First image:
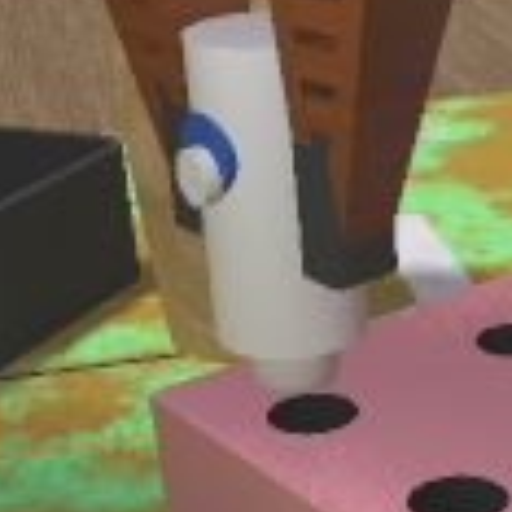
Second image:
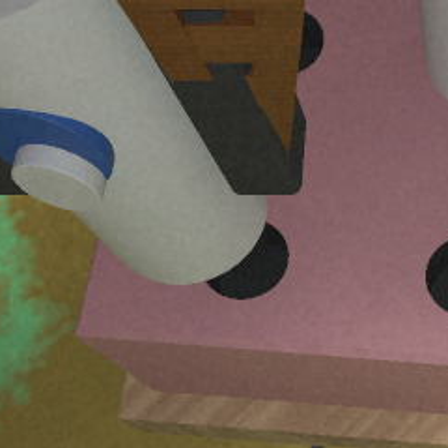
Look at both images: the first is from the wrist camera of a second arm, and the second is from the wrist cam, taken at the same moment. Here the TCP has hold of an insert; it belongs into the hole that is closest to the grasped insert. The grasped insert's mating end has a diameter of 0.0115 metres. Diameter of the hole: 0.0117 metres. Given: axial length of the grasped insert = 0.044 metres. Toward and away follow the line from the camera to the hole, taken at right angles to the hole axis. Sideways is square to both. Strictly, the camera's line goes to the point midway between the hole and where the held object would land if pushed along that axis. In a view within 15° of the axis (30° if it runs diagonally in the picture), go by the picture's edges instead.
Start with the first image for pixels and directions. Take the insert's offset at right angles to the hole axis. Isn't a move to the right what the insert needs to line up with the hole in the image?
Yes
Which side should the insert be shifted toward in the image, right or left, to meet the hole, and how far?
Right, 2 mm
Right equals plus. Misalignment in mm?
-2 mm
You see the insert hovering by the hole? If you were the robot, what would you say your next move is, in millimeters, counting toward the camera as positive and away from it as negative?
+3 mm
